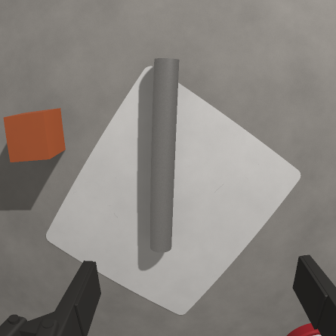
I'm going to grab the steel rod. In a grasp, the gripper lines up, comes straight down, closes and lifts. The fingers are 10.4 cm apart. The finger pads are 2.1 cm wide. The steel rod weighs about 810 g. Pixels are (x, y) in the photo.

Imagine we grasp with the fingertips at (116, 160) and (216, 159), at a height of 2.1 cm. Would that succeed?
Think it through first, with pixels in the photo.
Way in: clear.
The fingers overlap it by 0.4 cm from their tips.
They meet a corner or a slope.
That's too steep for friction to hold.
Answer: No
